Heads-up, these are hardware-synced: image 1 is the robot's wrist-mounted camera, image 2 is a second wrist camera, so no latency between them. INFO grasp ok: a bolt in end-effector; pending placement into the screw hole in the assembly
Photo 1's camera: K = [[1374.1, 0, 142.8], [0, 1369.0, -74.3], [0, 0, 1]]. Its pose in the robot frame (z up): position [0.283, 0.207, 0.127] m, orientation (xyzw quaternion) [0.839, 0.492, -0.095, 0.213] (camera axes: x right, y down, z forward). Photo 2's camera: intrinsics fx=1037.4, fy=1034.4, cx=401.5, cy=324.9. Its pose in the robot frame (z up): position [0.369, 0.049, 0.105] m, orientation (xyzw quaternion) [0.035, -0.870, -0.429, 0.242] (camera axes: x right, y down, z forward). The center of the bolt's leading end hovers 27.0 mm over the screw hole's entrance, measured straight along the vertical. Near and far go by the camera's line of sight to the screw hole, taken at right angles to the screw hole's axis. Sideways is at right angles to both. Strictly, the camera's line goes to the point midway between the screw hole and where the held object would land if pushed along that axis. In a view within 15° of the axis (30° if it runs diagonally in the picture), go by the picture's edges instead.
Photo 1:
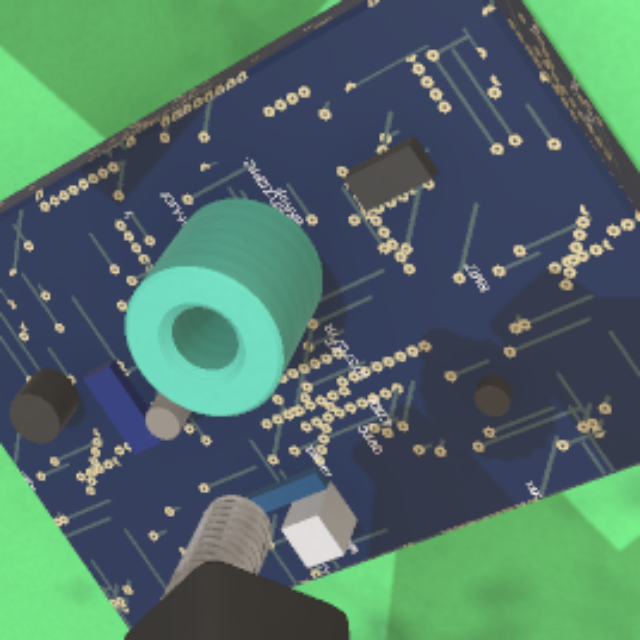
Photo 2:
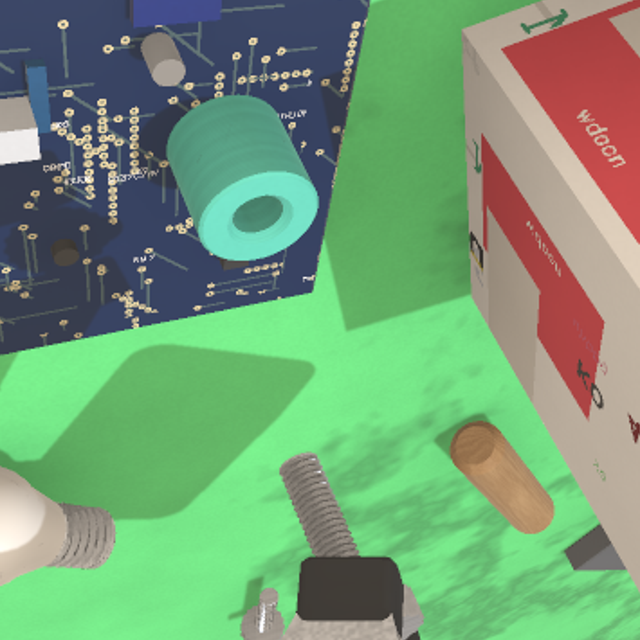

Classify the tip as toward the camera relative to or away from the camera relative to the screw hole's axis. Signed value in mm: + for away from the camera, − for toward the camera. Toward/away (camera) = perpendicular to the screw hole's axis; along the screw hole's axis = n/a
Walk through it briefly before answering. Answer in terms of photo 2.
Photo 2: tip at (297, 463), screw hole at (260, 220)
Photo 1: tip at (239, 524), screw hole at (201, 344)
Let g be the gap along the axis, d the offset away from photo 2's camera, and s the offset to the right in photo 2
s ≈ -7.4 mm
In photo 2 it looks 27.6 mm out along the axis: 0.77 g + 0.64 d + 0.02 s = 27.6
In photo 1 it looks 8.7 mm out along the axis: 0.61 g - 0.78 d - 0.1 s = 8.7
Solving: g = 27.0 mm, d = 10.9 mm
Answer: 10.9

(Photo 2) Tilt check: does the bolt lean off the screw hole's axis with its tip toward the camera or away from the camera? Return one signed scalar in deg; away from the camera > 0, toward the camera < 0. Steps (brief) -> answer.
Tip at (297, 463)
10 mm back along its center line: (329, 537)
If it were straight, that would be at (328, 536)
The difference has a component of 1.5 px away from the camera
At about 3.4 px/mm, that's 1.5 / 3.4 = 0.4 mm
Its rear end leans asin(0.4 / 10) = 2° that way, so its tip points toward the camera
Answer: -2
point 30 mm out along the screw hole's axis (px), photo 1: (62, 567)
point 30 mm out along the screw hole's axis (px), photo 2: (350, 417)
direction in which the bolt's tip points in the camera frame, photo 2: [-0.40, -0.78, 0.48]
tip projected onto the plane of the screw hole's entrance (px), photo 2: (227, 291)
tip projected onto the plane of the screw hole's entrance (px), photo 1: (334, 322)
